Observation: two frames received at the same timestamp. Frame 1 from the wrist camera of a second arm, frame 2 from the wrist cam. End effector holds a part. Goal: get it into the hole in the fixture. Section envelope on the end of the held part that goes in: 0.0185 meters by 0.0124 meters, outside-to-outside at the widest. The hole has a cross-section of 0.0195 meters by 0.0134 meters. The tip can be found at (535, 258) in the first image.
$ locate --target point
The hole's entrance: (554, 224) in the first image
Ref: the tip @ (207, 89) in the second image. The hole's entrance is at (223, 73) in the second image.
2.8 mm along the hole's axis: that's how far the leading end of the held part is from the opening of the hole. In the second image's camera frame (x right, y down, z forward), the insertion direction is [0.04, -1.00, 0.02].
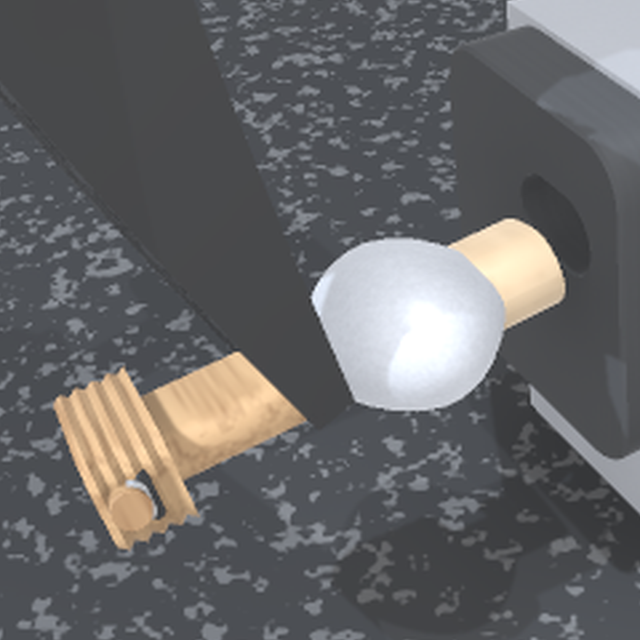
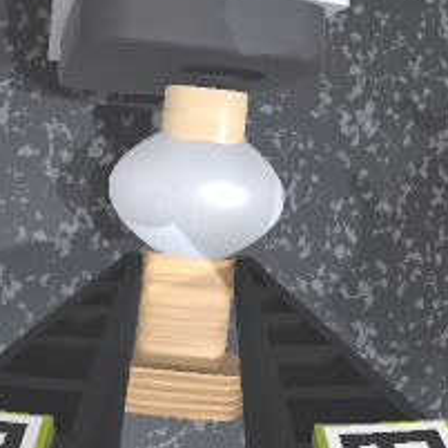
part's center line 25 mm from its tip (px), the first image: (390, 328)
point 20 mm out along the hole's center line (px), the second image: (219, 167)
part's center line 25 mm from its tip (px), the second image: (195, 201)
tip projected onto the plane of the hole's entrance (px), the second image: (207, 77)
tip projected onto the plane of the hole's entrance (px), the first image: (551, 252)
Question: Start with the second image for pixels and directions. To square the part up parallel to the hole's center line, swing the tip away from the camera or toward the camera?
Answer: away
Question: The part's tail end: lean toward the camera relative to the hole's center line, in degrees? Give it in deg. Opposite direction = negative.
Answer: -6
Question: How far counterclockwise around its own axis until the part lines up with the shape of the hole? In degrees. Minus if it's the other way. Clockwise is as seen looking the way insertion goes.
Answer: -17
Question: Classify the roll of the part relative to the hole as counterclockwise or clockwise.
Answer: counterclockwise
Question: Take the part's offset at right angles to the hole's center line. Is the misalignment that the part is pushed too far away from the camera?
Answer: Yes
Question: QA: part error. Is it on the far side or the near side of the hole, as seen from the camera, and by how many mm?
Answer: Far side, 5 mm
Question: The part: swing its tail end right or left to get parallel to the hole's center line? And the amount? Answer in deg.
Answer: 4° right
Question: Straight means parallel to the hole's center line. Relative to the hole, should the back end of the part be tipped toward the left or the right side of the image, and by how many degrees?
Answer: Toward the right side, 4 degrees
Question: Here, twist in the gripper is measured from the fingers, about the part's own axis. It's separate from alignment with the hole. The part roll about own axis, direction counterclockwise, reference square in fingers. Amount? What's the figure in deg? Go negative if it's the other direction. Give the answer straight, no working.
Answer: 0
